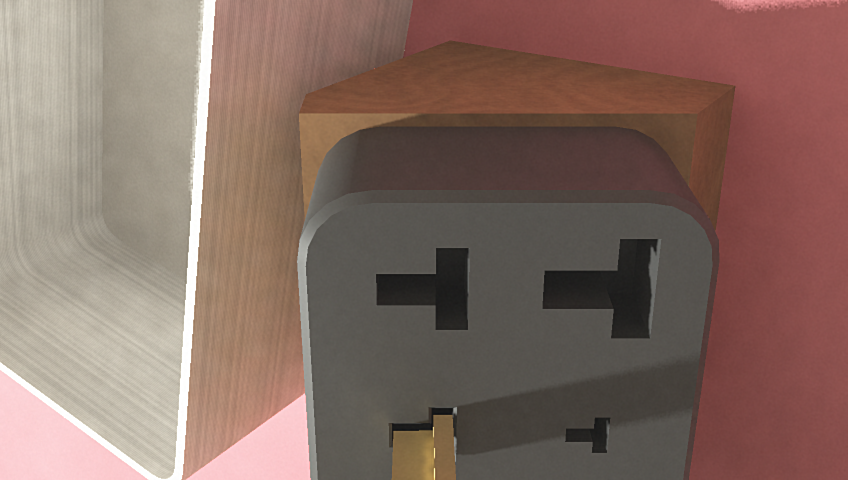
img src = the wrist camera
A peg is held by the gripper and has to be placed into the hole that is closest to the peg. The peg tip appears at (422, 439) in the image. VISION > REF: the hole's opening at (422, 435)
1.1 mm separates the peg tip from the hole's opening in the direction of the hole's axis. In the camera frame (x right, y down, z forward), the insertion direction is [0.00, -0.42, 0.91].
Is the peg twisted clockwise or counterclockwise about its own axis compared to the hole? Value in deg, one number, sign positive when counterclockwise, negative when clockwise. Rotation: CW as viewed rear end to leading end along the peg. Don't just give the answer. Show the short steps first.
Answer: Across its leading end, its midline runs from (393, 439) to (452, 439)
Matched to the hole, that would run from (393, 439) to (452, 439)
So it's rolled about 0°
So: 0

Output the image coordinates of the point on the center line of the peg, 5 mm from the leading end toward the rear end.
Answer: (423, 457)

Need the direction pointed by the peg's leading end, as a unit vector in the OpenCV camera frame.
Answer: [-0.01, -0.42, 0.91]

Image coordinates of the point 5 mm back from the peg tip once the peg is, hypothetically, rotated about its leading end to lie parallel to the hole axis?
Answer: (422, 457)

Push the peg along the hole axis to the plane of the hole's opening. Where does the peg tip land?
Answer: (422, 435)
